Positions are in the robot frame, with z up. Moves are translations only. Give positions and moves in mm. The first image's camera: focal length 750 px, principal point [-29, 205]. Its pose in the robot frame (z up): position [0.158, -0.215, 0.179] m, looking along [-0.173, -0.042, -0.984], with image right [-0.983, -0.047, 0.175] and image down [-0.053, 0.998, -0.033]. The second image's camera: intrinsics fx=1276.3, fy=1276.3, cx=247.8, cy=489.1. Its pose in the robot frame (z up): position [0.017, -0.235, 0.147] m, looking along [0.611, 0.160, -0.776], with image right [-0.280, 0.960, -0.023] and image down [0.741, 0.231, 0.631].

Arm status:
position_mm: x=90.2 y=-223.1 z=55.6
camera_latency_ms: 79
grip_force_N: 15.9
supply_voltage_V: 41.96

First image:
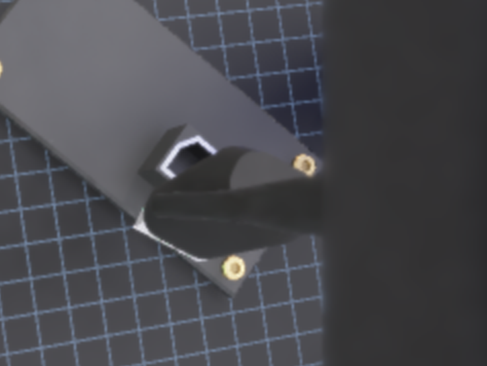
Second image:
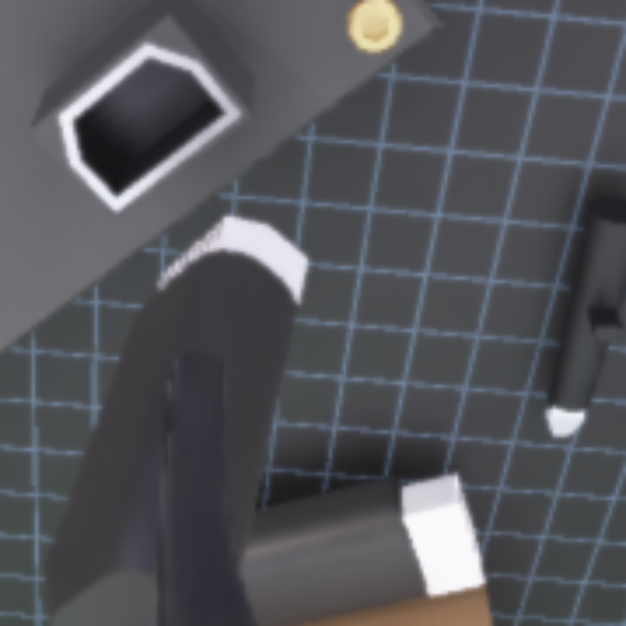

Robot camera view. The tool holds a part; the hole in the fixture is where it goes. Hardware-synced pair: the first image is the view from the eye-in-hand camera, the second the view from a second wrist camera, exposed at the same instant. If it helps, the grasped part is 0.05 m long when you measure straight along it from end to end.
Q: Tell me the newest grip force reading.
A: 15.9 N
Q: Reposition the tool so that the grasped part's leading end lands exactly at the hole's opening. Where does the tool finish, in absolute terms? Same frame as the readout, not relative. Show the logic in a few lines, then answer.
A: Now at x=90.2 y=-223.1 z=55.6
Move by x=-10.4 y=-12.9 z=-7.7
x: 90.2 - 10.4 = 79.8
y: -223.1 - 12.9 = -236.0
z: 55.6 - 7.7 = 47.9
Answer: x=79.8 y=-236.0 z=47.9
